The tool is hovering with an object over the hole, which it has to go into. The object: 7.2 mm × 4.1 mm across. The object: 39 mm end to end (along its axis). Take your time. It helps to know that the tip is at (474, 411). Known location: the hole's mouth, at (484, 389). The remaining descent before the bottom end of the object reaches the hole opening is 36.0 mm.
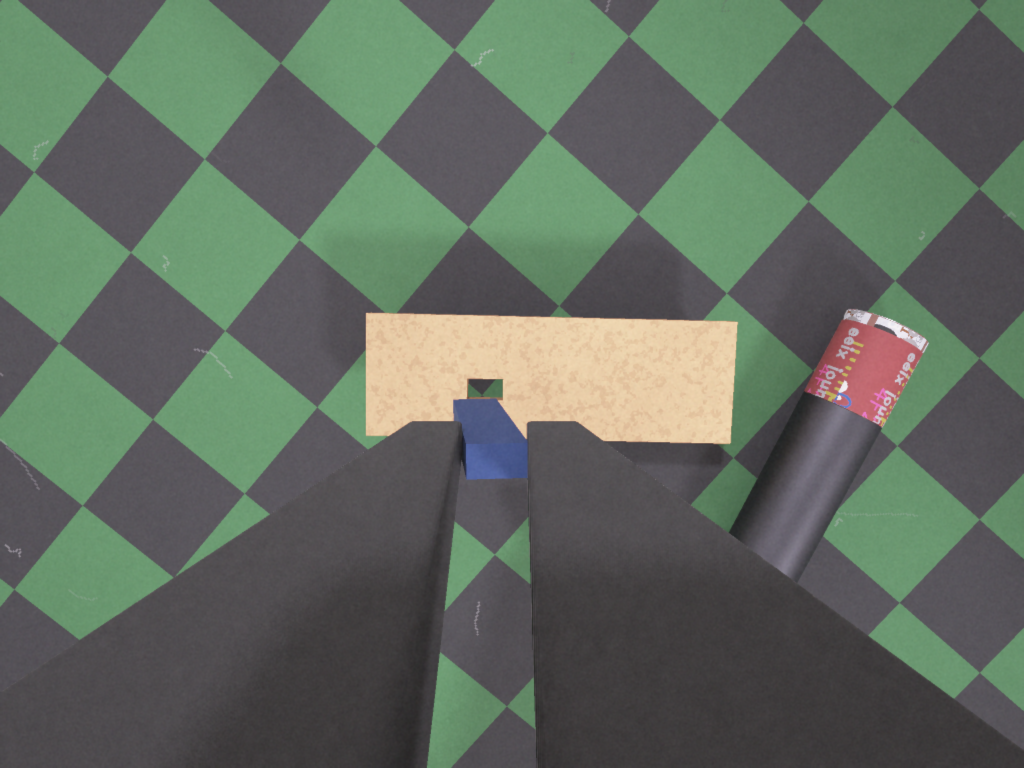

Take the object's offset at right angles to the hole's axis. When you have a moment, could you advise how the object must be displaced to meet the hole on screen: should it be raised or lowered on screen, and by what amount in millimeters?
Lowered, 1 mm
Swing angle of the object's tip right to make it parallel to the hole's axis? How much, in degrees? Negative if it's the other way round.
7
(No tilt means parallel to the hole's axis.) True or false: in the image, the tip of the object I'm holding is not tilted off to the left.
False
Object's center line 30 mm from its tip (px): (490, 445)
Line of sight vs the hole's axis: 7°
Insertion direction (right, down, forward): [0.00, -0.12, 0.99]
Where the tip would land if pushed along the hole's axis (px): (482, 385)
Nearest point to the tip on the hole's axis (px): (477, 416)
